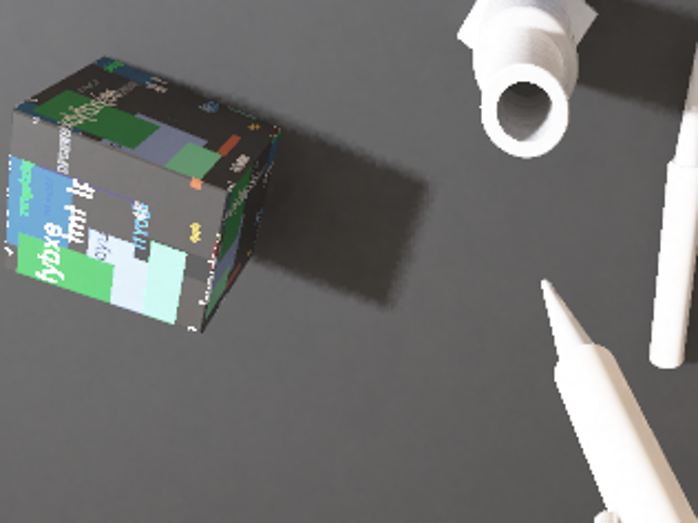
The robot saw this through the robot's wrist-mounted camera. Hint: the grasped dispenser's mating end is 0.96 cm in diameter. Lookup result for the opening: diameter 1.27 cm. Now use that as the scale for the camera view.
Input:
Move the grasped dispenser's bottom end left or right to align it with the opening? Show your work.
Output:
Tip at (545, 283), opening at (525, 112)
Gap along the axis ≈ 0.3 mm
Pushed straight in, it lands at (545, 282)
Its miss has a component of 17.7 px right
Scale that way ≈ 4.3 px/mm
Offset = 17.7 / 4.3 = 4.1 mm
Answer: left
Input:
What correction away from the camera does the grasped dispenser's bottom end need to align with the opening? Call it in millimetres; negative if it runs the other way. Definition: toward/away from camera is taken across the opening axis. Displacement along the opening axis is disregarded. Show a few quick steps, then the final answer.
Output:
Tip at (545, 283), opening at (525, 112)
Gap along the axis ≈ 0.3 mm
Pushed straight in, it lands at (545, 282)
Its miss has a component of 168.8 px farther from the camera
Scale that way ≈ 4.27 px/mm
Offset = 168.8 / 4.27 = 39.5 mm
Answer: -39.5
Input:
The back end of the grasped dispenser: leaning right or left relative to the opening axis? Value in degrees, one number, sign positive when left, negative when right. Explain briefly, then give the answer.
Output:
Tip at (545, 283)
50 mm back along its center line: (596, 394)
If it were straight, that would be at (548, 387)
The difference has a component of 48.0 px right
At about 4.9 px/mm, that's 48.0 / 4.9 = 9.8 mm
Its back end leans asin(9.8 / 50) = 11° that way, so its tip points left
Answer: -11
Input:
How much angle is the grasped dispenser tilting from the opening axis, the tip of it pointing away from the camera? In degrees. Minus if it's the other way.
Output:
-2
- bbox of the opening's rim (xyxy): [496, 81, 554, 142]
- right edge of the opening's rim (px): (554, 113)
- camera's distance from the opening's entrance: 20.7 cm
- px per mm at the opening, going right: 4.6
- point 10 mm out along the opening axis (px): (525, 125)
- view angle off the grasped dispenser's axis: 29 degrees
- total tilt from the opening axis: 12 degrees
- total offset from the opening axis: 39.8 mm
